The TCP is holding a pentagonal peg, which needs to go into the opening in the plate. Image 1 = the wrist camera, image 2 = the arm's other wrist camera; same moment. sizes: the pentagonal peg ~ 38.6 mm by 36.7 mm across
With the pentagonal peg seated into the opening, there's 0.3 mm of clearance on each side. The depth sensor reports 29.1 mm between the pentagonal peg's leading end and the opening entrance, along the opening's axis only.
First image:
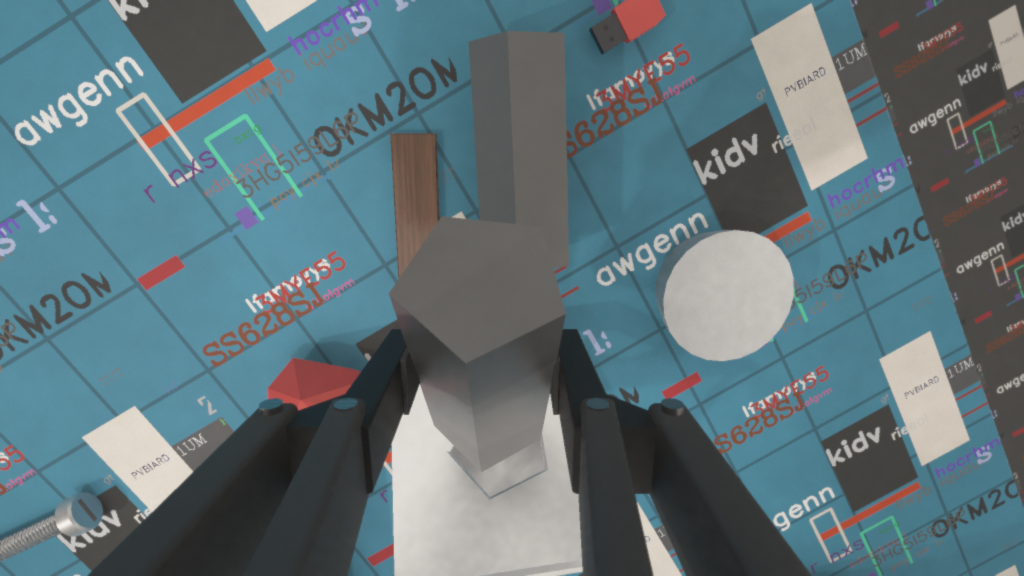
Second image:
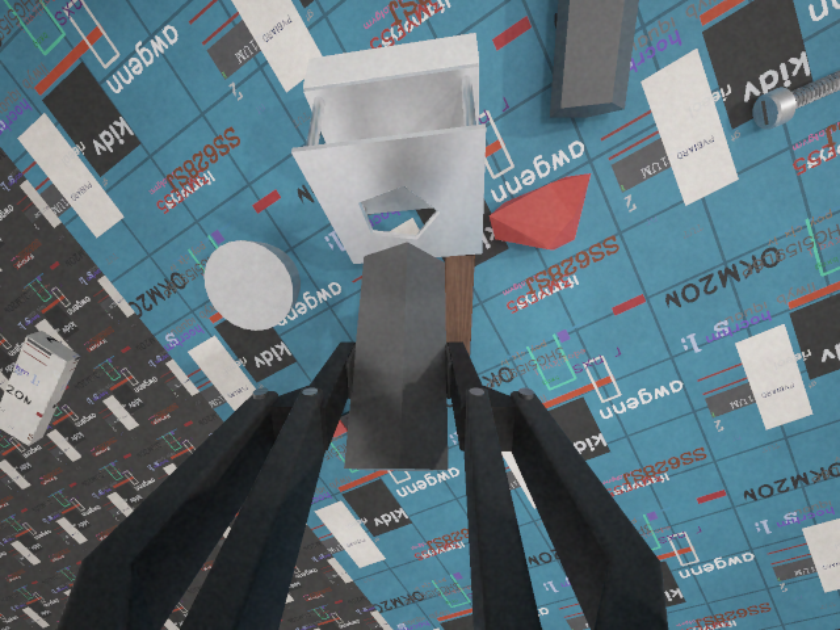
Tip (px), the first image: (489, 415)

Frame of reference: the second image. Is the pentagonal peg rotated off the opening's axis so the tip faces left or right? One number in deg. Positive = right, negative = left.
1

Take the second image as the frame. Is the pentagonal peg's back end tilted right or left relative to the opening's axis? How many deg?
1 degree left
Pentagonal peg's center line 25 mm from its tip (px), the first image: (487, 390)

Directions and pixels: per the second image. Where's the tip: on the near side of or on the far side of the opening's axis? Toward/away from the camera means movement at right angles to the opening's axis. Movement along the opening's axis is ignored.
Far side

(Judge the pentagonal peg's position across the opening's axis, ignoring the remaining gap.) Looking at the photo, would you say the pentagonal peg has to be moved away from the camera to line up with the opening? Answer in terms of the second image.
No

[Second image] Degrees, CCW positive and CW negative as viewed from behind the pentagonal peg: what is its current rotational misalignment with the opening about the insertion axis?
3°

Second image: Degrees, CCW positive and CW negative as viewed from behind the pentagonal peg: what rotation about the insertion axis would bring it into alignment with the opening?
-3°
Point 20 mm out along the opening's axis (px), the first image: (498, 429)
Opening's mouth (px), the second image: (398, 216)
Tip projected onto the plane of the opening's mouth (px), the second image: (404, 219)
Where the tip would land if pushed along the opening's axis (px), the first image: (492, 438)
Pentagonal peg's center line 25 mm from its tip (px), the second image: (402, 312)
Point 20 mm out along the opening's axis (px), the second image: (397, 248)
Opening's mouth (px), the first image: (500, 444)
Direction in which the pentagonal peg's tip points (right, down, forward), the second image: [0.01, -0.91, 0.42]
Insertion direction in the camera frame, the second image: [0.00, -0.91, 0.42]
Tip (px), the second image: (403, 266)
